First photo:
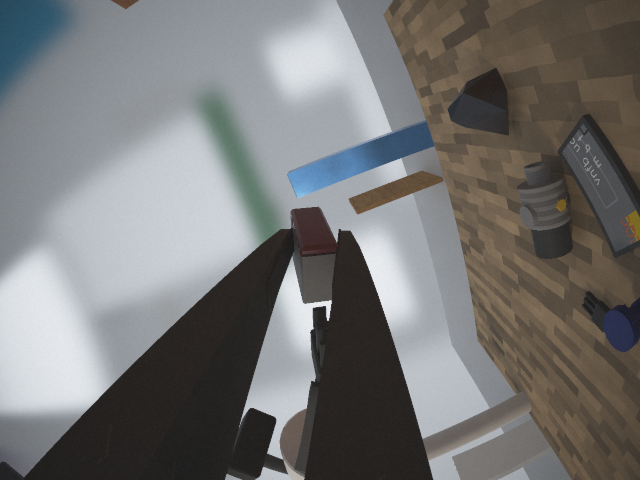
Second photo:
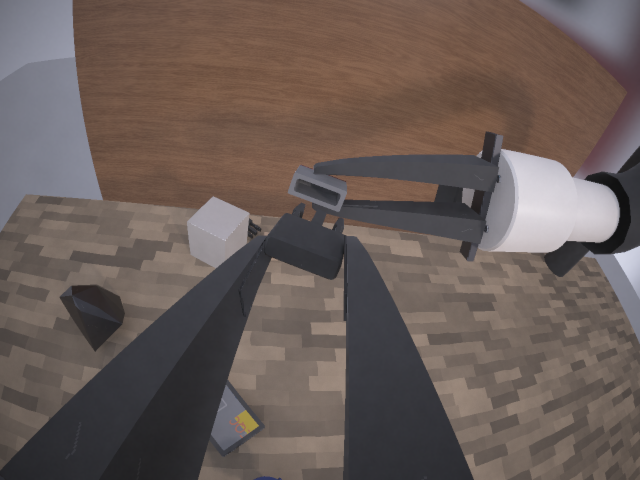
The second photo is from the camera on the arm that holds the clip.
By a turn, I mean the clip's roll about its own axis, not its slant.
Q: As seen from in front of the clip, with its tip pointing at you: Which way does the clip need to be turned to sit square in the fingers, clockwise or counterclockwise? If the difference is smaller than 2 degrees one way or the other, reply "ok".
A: Clockwise
